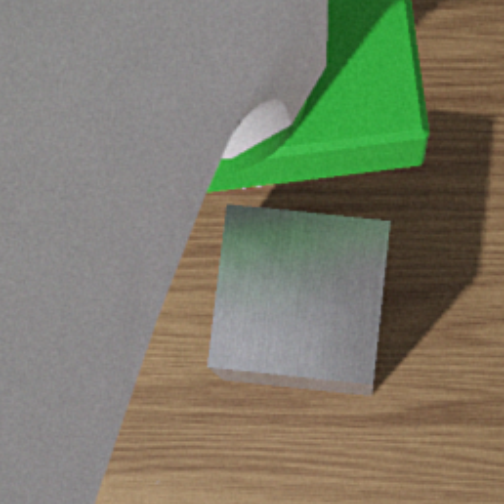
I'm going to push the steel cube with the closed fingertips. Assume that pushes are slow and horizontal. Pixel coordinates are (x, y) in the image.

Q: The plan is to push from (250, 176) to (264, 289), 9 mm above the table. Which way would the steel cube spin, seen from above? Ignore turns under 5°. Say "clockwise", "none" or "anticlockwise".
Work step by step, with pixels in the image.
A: In the image, it goes mostly down.
The center of mass is at (302, 304). Projected to the push's height, it's at (304, 311).
The push's line passes left of the center of mass.
Pushing down, left of the center of mass, turns it counterclockwise.
Answer: anticlockwise
